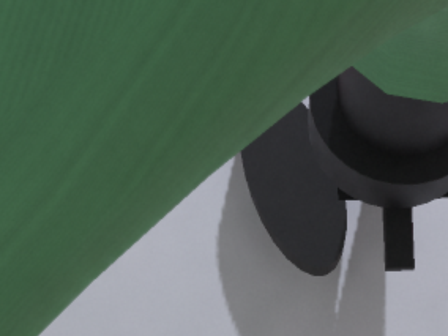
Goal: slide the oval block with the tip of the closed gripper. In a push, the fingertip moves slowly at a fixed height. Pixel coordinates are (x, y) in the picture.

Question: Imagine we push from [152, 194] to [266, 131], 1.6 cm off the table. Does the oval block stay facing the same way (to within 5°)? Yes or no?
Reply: No

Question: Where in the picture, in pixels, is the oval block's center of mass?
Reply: [292, 178]

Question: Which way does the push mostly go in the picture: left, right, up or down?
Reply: right
